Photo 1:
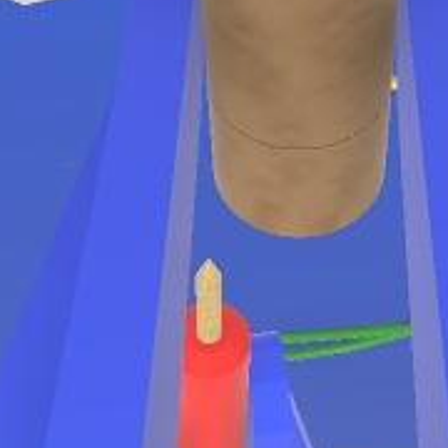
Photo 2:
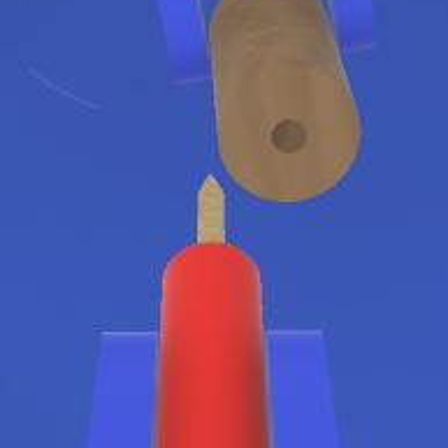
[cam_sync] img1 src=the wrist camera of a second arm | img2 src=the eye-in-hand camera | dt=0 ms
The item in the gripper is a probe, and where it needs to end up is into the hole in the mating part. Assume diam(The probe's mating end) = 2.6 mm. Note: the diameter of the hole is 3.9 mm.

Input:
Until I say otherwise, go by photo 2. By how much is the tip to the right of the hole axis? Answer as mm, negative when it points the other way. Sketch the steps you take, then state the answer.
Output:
Tip at (210, 176), hole at (289, 136)
Gap along the axis ≈ 12.5 mm
Pushed straight in, it lands at (207, 129)
Its miss has a component of 80.2 px to the left
Scale that way ≈ 9.23 px/mm
Offset = 80.2 / 9.23 = 8.7 mm
Final answer: -8.7
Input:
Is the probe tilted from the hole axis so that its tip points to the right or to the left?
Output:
Right
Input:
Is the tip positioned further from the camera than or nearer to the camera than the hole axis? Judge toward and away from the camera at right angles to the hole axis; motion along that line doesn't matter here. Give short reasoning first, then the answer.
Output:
Photo 2: tip at (210, 176), hole at (289, 136)
Photo 1: tip at (208, 260), hole at (299, 164)
Let g be the gap along the axis, d the offset away from photo 2's camera, and s the offset to the right in photo 2
s ≈ -8.7 mm
In photo 2 it looks 2.2 mm out along the axis: 0.38 g + 0.92 d + 0.07 s = 2.2
In photo 1 it looks 9.3 mm out along the axis: 0.58 g - 0.82 d - 0.03 s = 9.3
Solving: g = 12.6 mm, d = -2.1 mm
Final answer: Nearer
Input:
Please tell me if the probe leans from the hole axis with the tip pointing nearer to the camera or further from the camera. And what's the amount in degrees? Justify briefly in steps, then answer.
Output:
Tip at (210, 176)
30 mm back along its center line: (212, 355)
If it were straight, that would be at (221, 323)
The difference has a component of 32.2 px further from the camera
At about 10.33 px/mm, that's 32.2 / 10.33 = 3.1 mm
Its rear end leans asin(3.1 / 30) = 6° that way, so its tip points nearer to the camera
Final answer: 6° nearer
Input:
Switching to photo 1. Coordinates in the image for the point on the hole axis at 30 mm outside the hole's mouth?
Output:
(298, 328)
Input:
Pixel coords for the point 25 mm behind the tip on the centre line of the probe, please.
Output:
(209, 360)
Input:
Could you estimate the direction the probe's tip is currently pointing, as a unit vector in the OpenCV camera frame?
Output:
[0.04, -0.56, -0.83]
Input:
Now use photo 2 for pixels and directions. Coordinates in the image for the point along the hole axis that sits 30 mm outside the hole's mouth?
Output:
(314, 262)
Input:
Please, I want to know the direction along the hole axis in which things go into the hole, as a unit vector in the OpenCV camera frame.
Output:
[-0.01, -0.55, 0.84]
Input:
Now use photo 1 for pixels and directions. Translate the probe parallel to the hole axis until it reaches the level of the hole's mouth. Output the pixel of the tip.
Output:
(202, 187)
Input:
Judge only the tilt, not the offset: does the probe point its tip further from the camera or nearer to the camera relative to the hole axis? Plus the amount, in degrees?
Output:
6° nearer
